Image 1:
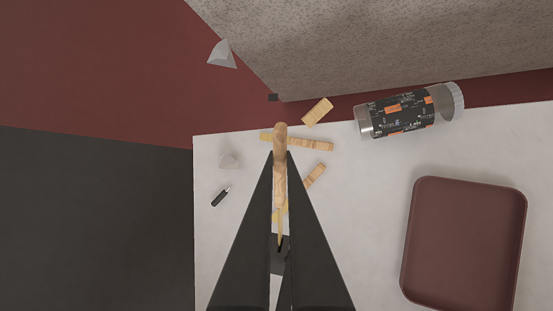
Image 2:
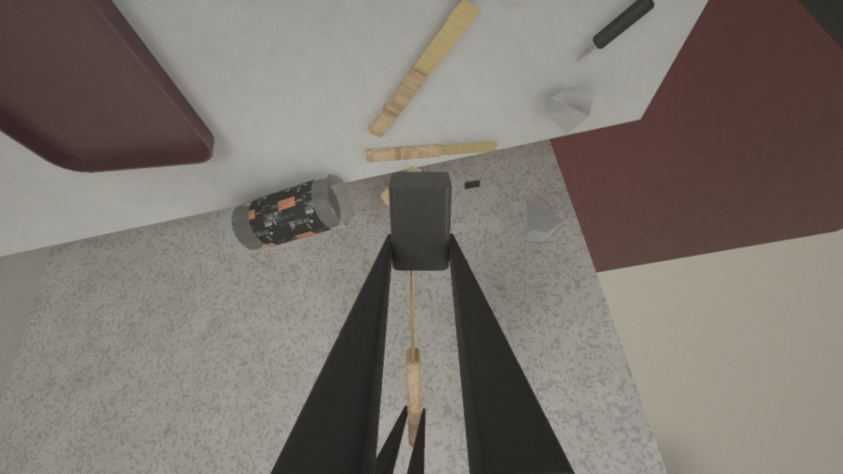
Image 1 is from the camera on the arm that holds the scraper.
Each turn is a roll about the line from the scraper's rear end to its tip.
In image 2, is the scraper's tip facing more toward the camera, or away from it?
Toward
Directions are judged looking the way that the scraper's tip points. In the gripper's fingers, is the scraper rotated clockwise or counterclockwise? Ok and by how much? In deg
Clockwise, 12°
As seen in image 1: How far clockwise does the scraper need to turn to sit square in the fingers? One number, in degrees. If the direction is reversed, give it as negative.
-12
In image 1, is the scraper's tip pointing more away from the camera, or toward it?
Away
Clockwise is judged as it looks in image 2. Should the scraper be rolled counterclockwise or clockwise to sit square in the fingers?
Clockwise
